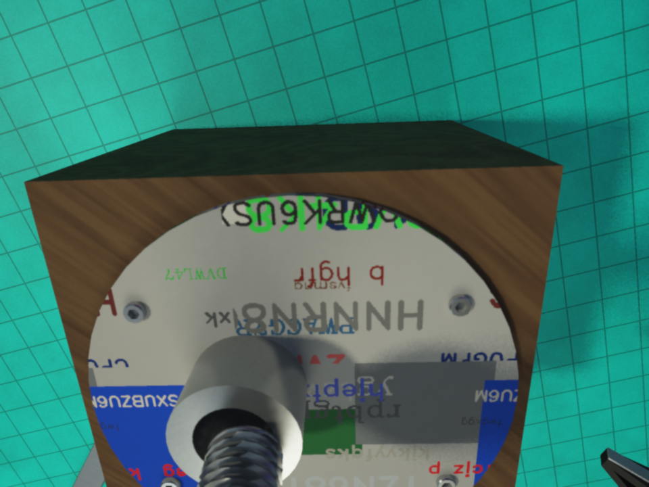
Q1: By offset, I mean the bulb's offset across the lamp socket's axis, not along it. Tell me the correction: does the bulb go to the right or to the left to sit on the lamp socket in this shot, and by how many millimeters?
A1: To the left, 3 millimeters
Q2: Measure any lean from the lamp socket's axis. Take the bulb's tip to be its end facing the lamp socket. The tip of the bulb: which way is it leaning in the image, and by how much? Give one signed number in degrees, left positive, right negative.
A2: 3.1°
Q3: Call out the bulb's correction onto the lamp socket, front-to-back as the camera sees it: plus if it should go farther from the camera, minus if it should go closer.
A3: -2 mm
